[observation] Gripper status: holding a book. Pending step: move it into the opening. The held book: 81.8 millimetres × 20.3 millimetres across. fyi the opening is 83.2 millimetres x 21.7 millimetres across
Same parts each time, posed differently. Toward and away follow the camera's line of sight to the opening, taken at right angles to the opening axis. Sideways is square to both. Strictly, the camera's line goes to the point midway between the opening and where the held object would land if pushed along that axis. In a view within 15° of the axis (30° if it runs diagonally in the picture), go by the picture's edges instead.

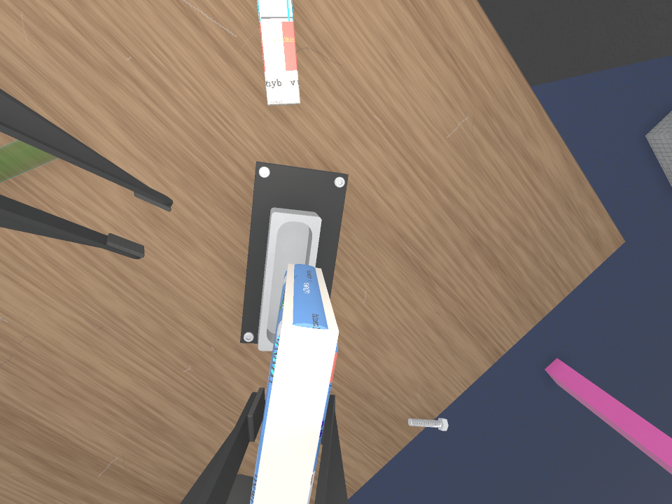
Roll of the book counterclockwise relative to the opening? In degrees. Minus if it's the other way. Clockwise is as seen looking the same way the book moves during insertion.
-3

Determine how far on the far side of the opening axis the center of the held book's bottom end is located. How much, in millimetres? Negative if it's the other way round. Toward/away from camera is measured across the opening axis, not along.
+17

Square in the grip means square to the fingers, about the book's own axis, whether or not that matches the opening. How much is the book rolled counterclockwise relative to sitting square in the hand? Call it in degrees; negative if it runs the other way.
-10

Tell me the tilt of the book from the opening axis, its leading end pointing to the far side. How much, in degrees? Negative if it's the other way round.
+6

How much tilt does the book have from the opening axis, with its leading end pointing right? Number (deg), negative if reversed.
+5

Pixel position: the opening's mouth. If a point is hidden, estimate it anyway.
(288, 286)

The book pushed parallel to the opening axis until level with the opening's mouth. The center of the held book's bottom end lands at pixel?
(288, 311)

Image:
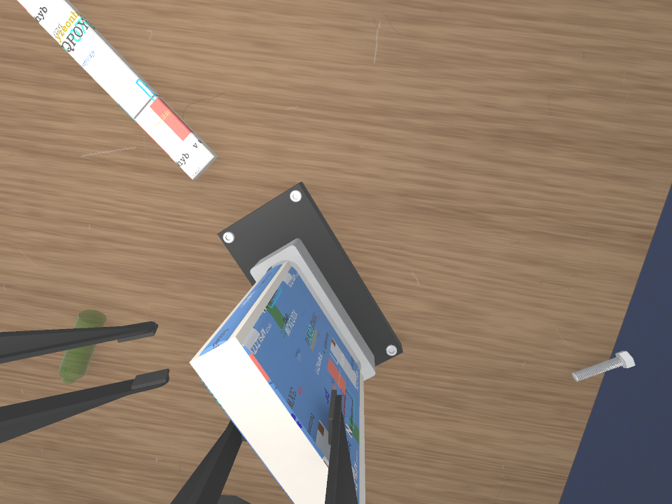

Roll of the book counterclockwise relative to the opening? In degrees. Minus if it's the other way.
0

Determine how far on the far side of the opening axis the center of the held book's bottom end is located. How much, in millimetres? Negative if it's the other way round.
0

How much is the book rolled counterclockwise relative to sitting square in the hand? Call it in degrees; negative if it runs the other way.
+31

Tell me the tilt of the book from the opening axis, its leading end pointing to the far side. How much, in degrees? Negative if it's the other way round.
0

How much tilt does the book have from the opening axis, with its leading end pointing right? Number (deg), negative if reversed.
0

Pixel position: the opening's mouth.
(314, 323)

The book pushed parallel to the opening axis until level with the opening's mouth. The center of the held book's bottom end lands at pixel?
(314, 323)

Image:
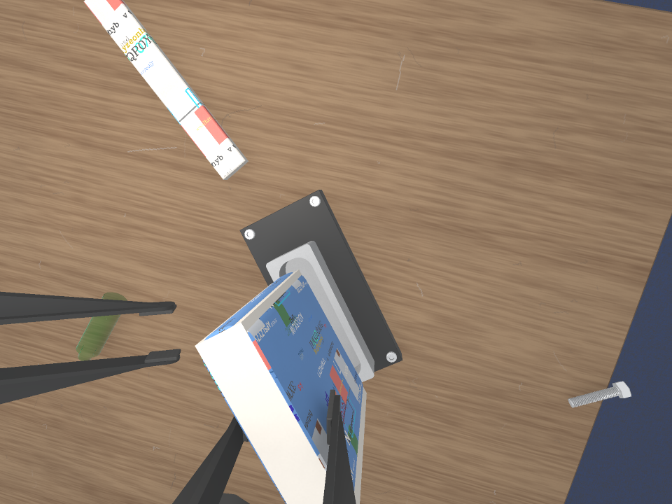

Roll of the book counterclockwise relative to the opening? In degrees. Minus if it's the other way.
+2

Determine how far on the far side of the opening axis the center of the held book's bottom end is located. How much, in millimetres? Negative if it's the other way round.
+3

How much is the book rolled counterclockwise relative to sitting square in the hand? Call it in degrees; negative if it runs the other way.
+28

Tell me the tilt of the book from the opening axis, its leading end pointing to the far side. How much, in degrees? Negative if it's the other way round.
0

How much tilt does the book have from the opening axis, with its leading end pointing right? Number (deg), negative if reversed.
0

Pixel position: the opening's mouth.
(320, 320)

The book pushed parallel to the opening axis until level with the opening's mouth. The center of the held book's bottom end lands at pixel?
(323, 327)

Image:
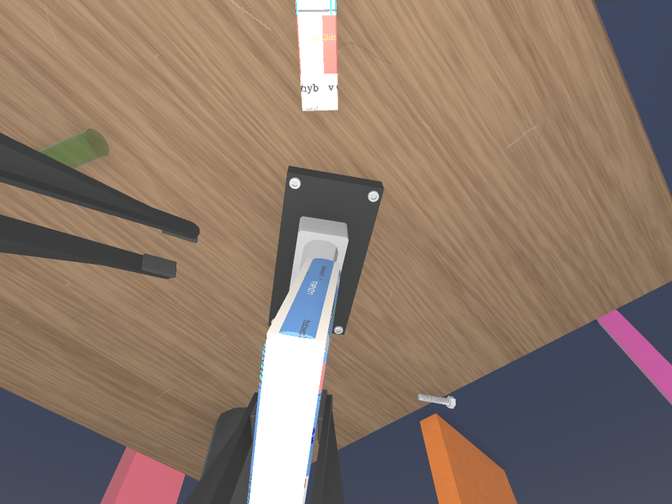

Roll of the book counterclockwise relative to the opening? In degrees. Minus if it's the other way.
+3

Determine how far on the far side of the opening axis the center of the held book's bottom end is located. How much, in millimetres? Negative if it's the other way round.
-6

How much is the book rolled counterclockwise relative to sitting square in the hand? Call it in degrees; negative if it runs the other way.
-9

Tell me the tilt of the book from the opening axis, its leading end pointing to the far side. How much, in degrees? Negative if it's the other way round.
+18

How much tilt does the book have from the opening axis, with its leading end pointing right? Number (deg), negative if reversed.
+6

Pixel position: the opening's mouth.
(312, 294)

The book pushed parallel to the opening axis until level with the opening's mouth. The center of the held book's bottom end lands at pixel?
(315, 286)

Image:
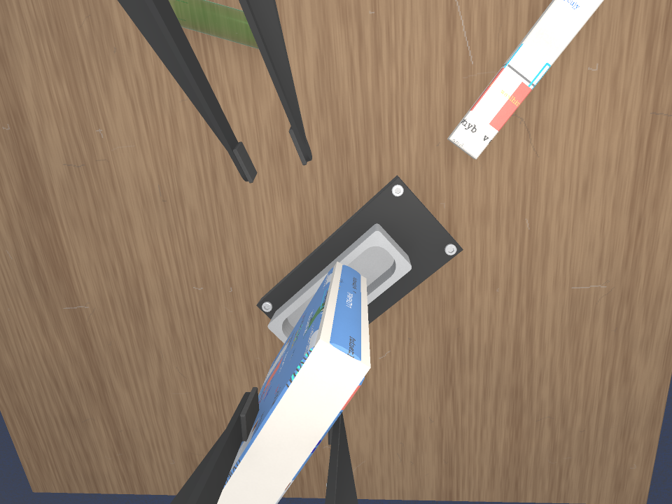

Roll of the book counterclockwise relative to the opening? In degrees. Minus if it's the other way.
+16

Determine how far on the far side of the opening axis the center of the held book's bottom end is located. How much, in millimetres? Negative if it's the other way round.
+13

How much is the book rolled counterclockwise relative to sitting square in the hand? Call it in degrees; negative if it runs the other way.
-31

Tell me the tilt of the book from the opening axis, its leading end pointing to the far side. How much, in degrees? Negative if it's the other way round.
+3

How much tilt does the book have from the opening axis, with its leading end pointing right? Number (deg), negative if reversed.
-1

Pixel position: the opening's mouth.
(336, 298)

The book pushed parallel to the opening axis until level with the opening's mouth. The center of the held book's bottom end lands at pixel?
(319, 314)

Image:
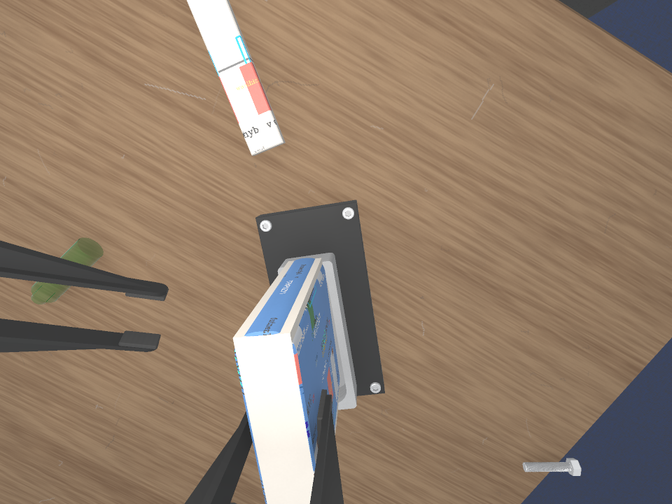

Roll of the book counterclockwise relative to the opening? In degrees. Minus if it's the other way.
-2

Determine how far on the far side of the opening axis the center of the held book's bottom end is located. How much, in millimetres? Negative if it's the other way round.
-8

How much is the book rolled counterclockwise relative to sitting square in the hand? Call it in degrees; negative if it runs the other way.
+7

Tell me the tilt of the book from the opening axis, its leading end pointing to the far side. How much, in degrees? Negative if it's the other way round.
0

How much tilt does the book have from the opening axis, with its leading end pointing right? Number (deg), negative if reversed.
0

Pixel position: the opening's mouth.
(318, 341)

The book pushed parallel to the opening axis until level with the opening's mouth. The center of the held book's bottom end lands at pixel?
(315, 327)
